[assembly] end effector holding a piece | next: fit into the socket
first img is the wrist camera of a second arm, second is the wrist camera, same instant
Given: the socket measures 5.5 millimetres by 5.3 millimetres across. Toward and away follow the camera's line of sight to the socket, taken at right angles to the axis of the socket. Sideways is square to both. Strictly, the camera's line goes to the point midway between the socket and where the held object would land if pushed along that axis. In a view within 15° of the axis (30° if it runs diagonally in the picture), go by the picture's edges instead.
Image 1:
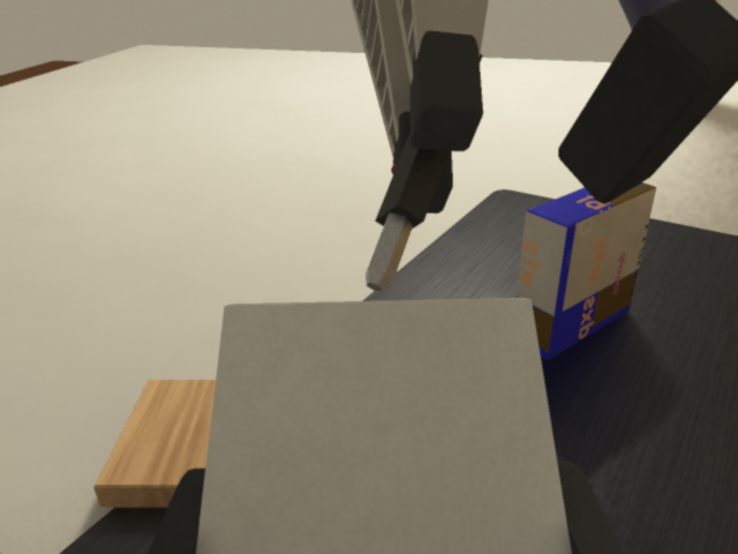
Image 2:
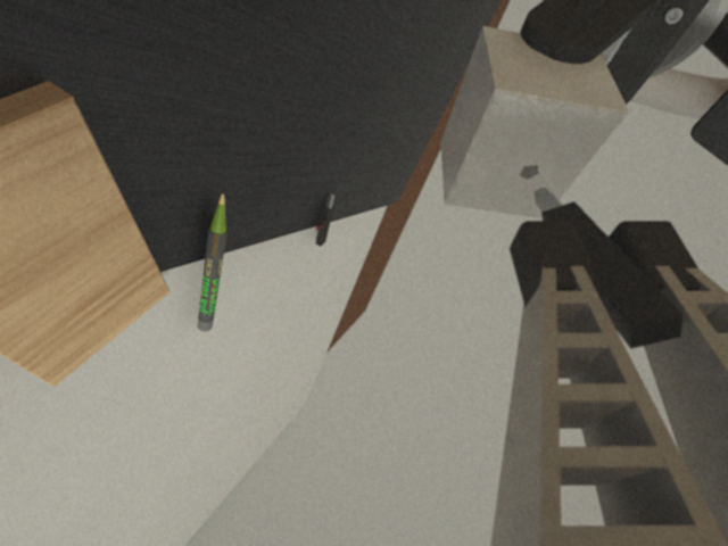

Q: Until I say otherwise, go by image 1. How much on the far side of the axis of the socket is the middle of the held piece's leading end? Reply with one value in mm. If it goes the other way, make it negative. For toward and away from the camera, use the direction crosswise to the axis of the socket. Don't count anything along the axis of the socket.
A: -0.6

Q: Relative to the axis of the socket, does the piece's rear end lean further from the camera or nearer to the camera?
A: nearer

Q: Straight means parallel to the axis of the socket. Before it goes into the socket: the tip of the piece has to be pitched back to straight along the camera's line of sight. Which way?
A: Toward the lens

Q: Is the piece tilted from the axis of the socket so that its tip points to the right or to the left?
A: left

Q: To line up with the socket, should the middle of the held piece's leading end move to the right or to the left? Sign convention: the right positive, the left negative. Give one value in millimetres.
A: -1.3

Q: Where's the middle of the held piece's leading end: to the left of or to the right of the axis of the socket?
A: right
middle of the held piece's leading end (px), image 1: (374, 286)
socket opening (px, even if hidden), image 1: (366, 343)
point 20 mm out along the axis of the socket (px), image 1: (365, 231)
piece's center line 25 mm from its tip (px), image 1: (420, 164)
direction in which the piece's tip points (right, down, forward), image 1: [-0.32, 0.84, -0.43]
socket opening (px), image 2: (529, 172)
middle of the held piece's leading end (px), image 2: (539, 192)
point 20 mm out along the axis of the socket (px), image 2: (542, 226)
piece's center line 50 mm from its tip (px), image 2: (651, 326)
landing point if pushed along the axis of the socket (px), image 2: (533, 168)
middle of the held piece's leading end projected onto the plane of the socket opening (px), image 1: (375, 341)

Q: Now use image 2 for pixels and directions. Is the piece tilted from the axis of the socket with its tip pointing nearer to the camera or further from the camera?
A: further

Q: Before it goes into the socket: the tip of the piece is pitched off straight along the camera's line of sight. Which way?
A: Away from the lens
